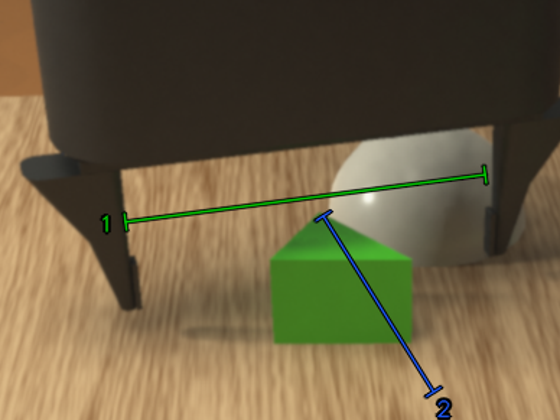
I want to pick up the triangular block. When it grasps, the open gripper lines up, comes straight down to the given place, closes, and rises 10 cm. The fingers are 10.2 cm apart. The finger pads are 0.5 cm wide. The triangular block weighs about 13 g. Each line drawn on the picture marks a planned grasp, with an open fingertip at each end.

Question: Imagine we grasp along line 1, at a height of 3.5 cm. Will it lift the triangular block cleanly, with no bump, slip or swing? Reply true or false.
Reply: false
